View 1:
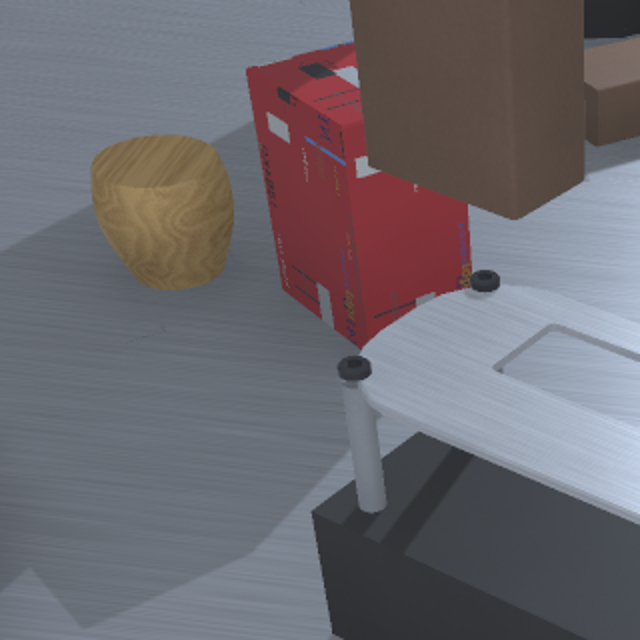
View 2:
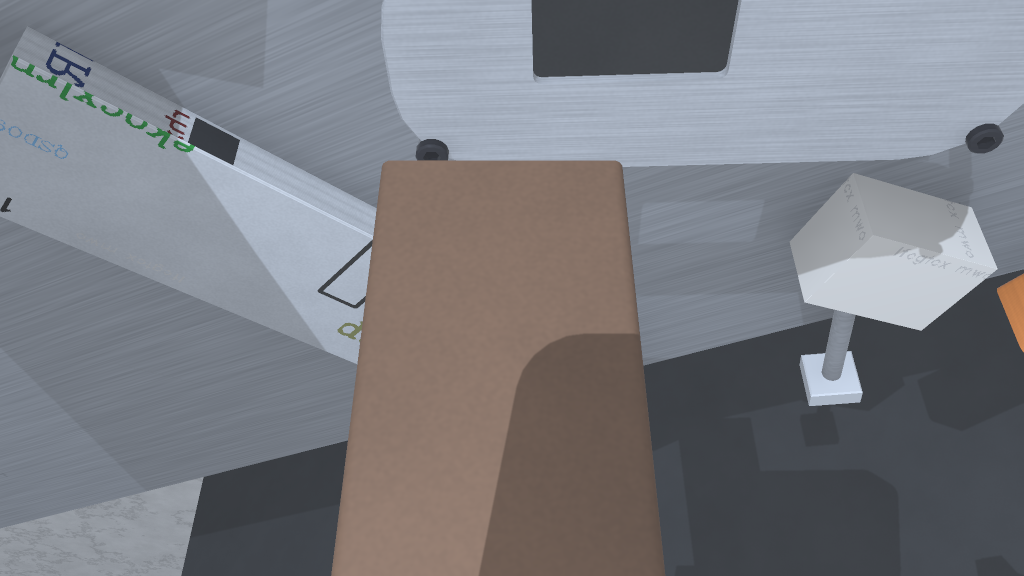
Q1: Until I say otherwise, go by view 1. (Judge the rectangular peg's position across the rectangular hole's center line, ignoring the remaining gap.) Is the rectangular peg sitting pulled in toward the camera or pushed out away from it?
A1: Pushed out away from the camera, 8.8 mm.

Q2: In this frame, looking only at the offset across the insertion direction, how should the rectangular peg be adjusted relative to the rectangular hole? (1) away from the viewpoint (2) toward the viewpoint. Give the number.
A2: 2

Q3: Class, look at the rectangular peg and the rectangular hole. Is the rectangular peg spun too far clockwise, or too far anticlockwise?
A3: clockwise

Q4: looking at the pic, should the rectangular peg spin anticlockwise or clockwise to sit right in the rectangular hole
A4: anticlockwise

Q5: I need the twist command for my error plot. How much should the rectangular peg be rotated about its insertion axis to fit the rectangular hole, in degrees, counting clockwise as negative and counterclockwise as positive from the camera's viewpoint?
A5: 2°

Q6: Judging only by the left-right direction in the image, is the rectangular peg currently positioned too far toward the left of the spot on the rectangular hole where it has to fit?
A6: Yes

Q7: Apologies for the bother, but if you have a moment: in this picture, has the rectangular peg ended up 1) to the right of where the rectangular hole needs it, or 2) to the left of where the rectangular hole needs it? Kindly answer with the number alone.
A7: 2
